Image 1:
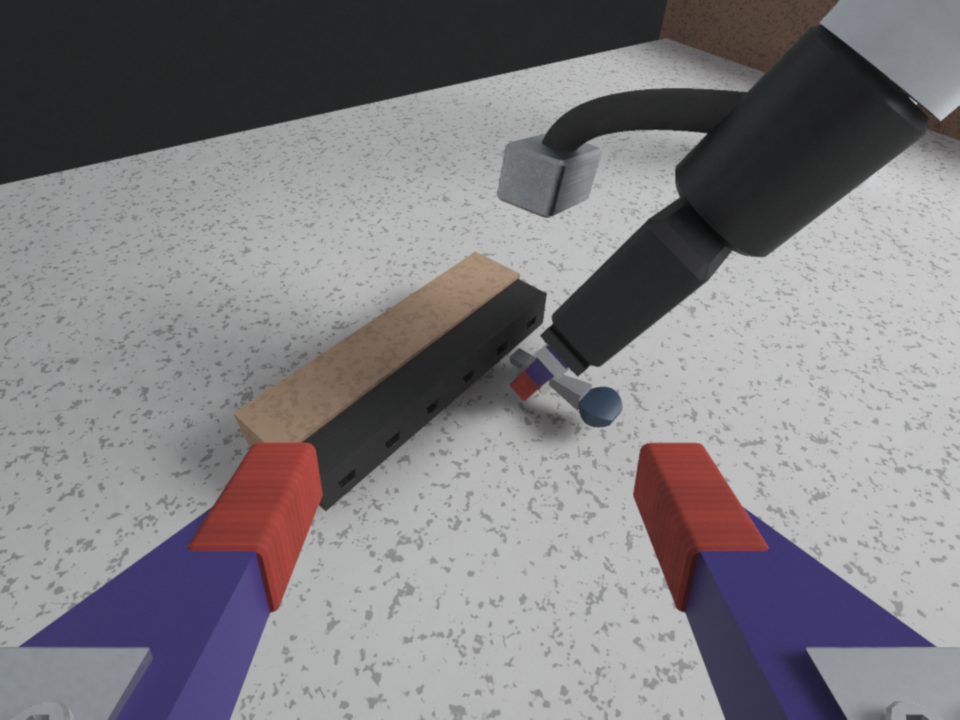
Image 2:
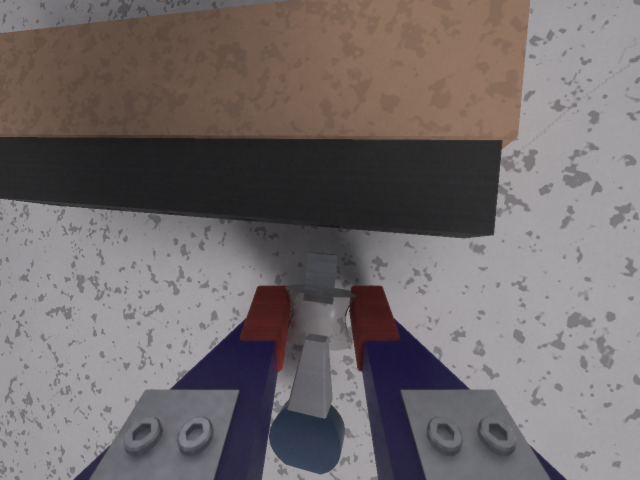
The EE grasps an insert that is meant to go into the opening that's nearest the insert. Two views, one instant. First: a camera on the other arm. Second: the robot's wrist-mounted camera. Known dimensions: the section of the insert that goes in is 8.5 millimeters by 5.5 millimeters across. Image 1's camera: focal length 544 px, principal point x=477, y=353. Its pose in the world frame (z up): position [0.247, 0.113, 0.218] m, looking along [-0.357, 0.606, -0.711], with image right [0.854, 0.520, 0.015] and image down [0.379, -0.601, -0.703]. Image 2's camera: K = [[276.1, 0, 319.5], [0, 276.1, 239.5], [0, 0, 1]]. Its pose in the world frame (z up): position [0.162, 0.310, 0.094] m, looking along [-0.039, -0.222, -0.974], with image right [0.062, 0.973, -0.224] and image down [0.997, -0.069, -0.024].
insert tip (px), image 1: x=514, y=355
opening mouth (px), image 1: x=501, y=348
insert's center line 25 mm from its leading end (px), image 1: x=553, y=379
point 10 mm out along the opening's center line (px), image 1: x=517, y=357
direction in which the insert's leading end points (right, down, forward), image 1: [-0.76, -0.46, 0.45]
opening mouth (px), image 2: x=327, y=225
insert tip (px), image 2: x=324, y=253
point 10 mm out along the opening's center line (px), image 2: x=324, y=260
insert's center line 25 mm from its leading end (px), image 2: x=316, y=340
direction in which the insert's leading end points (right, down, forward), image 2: [0.09, -1.00, 0.01]
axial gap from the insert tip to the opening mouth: 8 mm
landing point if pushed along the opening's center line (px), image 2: x=327, y=225
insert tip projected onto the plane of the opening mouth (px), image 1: x=501, y=348
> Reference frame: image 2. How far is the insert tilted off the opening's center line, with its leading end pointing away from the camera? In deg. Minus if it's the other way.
0.4
